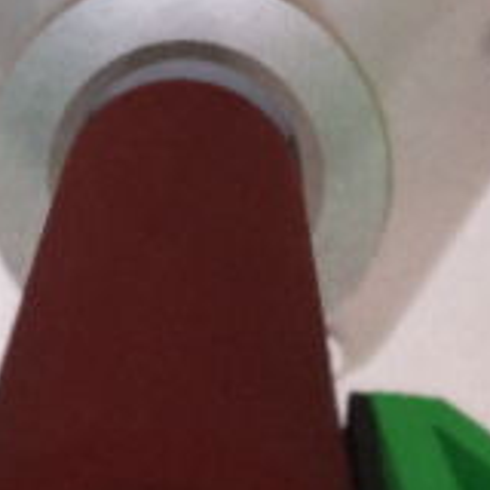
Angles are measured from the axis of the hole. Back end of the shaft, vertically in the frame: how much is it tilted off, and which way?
4°, down

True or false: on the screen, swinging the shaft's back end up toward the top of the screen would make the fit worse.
False
